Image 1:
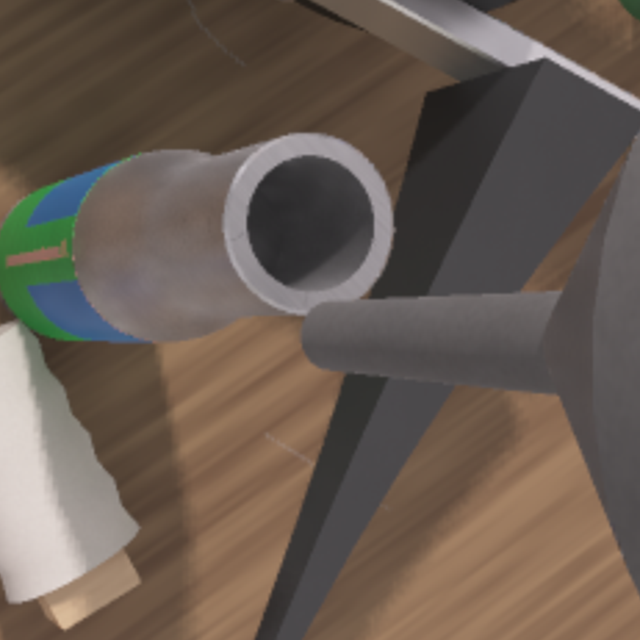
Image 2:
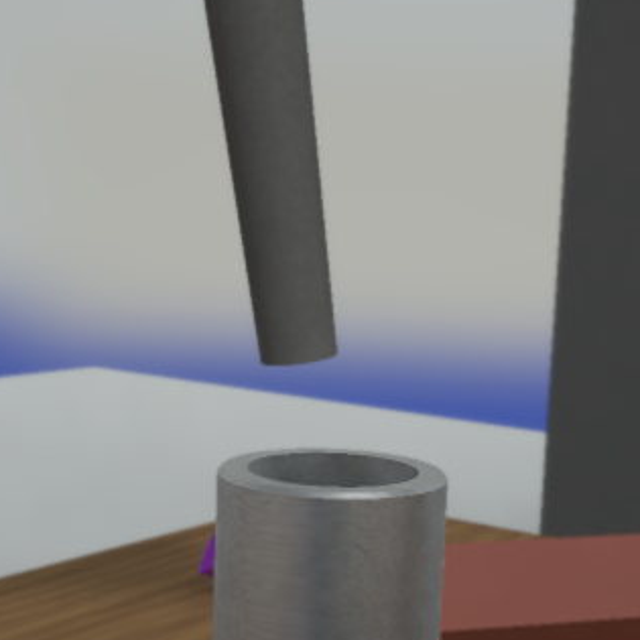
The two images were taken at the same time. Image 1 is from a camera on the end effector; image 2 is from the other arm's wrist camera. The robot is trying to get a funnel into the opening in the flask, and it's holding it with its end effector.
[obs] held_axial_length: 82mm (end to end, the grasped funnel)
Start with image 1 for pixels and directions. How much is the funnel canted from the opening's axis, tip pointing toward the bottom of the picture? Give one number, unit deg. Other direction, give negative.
-2
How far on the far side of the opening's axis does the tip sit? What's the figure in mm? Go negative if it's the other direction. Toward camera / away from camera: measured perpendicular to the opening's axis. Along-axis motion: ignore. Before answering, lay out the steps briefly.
Image 1: tip at (330, 335), opening at (311, 223)
Image 2: tip at (299, 358), opening at (333, 468)
Let g be the gap along the axis, d the offset away from image 1's camera, and s the offset downward in image 1
s ≈ 11.6 mm
In image 1 it looks 0.2 mm out along the axis: 0.38 g + 0.92 d - 0.08 s = 0.2
In image 2 it looks 9.9 mm out along the axis: 0.98 g - 0.09 d + 0.18 s = 9.9
Solving: g = 7.8 mm, d = -2.0 mm
Final answer: -2.0
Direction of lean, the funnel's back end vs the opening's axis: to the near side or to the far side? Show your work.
If it were straight, the funnel would be seen about 23° from end-on
It's seen about 32° from end-on
Its back end leans 32 - 23 = 9° to the far side, so its tip points to the near side
Final answer: far side
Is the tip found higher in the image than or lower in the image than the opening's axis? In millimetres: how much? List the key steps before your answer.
Tip at (330, 335), opening at (311, 223)
Gap along the axis ≈ 7.8 mm
Pushed straight in, it lands at (301, 335)
Its miss has a component of 110.8 px toward the bottom of the picture
Scale that way ≈ 9.54 px/mm
Offset = 110.8 / 9.54 = 11.6 mm
Final answer: 11.6 mm lower
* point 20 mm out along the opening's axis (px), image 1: (392, 210)
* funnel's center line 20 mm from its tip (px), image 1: (450, 339)
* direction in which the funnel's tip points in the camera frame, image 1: [-0.39, -0.02, 0.92]
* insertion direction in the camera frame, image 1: [-0.24, 0.00, 0.97]
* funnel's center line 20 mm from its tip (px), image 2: (270, 132)
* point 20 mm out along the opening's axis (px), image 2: (342, 225)
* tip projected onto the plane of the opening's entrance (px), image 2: (296, 443)
